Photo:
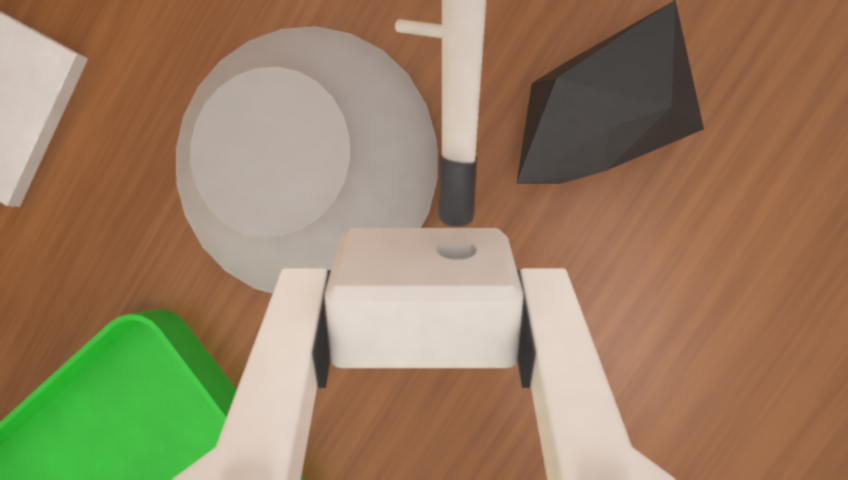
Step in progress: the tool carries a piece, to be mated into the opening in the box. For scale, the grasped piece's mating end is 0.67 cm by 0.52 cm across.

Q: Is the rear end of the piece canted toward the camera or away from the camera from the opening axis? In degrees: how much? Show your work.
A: If it were straight, the piece would be seen about 65° from end-on
It's seen about 60° from end-on
Its rear end leans 65 - 60 = 5° toward the camera, so its tip points away from the camera
Final answer: 5° toward

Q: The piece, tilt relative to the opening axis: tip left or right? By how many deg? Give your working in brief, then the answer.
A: Tip at (456, 217)
30 mm back along its center line: (461, 55)
If it were straight, that would be at (460, 51)
The difference has a component of 1.2 px right
At about 6.2 px/mm, that's 1.2 / 6.2 = 0.2 mm
Its rear end leans asin(0.2 / 30) = 0° that way
Final answer: 0°

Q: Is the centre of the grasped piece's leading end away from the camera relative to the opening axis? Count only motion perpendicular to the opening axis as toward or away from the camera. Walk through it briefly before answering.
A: Tip at (456, 217), opening at (456, 249)
Gap along the axis ≈ 5.6 mm
Pushed straight in, it lands at (455, 244)
Its miss has a component of 5.5 px away from the camera
Scale that way ≈ 2.48 px/mm
Offset = 5.5 / 2.48 = 2.2 mm
Final answer: Yes

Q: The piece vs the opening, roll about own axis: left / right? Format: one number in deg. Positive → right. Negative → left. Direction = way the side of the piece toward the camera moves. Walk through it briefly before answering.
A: Across its tip, its midline runs from (440, 213) to (472, 222)
Matched to the opening, that would run from (438, 217) to (473, 217)
So it's rolled about 30° left
Final answer: -30
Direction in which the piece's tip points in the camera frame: [0.00, 0.84, 0.53]
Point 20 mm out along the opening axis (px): (459, 147)
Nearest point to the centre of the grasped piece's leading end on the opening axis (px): (457, 223)
